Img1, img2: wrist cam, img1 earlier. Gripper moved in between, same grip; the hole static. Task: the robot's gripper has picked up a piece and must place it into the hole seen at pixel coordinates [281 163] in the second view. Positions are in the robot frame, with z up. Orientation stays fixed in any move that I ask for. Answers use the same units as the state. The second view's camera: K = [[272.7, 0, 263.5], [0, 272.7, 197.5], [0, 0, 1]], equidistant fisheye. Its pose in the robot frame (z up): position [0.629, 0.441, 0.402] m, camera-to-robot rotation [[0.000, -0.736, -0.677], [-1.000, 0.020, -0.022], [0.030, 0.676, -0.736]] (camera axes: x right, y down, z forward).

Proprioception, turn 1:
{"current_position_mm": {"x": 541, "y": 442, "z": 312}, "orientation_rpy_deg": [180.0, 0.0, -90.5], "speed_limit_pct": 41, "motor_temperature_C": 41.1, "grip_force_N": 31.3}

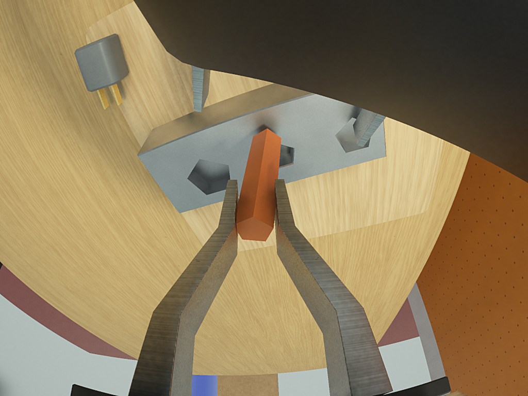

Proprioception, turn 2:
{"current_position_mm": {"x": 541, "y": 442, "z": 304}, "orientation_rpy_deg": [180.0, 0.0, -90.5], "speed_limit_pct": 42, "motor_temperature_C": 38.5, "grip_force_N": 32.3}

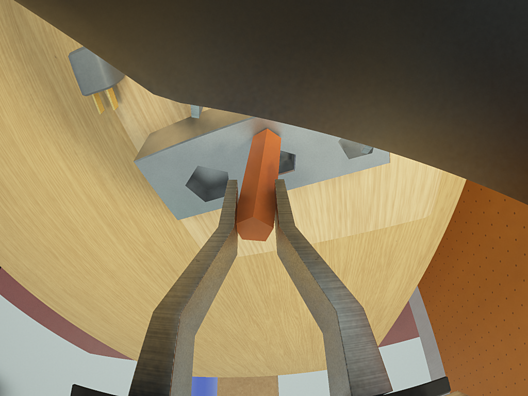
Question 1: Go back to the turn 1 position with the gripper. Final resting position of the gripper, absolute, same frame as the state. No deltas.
{"x": 541, "y": 442, "z": 312}
